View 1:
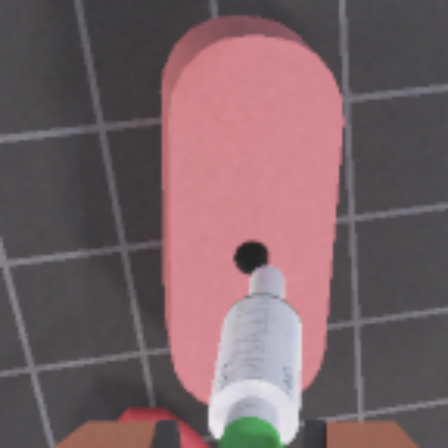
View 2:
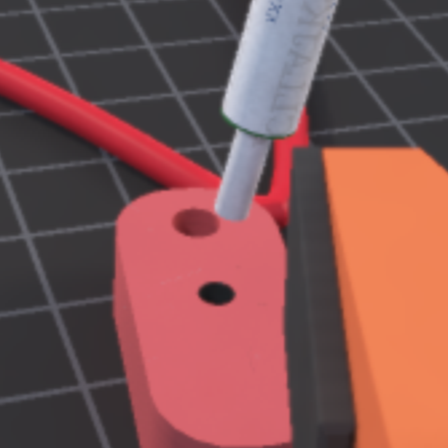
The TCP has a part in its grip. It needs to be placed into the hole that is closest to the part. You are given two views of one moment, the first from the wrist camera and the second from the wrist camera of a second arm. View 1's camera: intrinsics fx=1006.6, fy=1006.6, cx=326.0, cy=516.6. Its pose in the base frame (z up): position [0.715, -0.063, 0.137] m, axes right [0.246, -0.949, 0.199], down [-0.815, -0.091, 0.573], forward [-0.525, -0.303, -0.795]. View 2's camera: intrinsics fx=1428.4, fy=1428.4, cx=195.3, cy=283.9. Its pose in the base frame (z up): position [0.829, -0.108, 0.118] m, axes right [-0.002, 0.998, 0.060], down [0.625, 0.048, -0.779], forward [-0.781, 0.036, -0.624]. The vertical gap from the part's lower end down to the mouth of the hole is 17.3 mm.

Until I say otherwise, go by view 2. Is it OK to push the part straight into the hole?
No. Tilt the part's tail end 10° to the left and 6° toward the viewer, pivoting on its tip. Move the part 1.0 mm to the left and 3.0 mm away from the viewer. Then guide it straight in.
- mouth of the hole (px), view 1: [251, 257]
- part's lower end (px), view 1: [268, 280]
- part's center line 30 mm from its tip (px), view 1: [256, 389]
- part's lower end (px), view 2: [230, 212]
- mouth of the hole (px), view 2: [216, 293]
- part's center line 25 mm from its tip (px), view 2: [278, 53]
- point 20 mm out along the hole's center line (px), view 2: [226, 184]
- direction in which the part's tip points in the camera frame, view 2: [-0.24, 0.81, 0.53]
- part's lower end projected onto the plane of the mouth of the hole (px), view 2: [221, 306]
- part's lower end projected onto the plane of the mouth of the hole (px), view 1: [251, 238]
